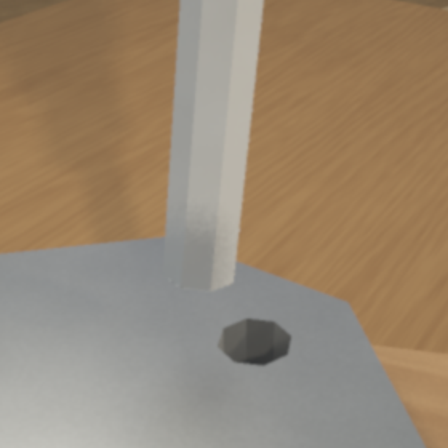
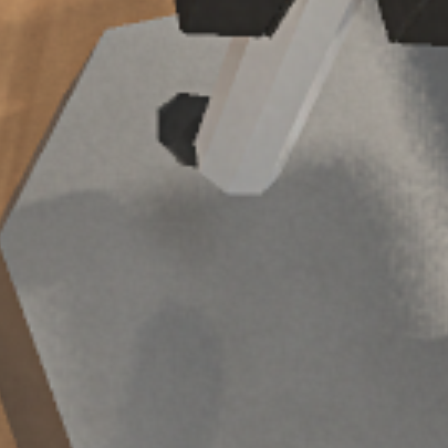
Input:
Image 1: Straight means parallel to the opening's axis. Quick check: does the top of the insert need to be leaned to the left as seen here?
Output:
Yes.
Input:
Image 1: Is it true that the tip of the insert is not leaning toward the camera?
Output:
No
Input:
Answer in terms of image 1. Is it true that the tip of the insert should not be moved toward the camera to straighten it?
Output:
Yes
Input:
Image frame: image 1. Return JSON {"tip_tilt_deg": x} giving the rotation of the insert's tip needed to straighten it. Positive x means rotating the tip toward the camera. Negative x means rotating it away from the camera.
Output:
{"tip_tilt_deg": -7}
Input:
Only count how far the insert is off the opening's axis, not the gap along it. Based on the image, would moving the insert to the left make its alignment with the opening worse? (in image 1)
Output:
Yes
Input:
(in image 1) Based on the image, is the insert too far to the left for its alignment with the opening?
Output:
Yes
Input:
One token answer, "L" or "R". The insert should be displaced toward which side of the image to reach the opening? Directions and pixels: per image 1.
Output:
R
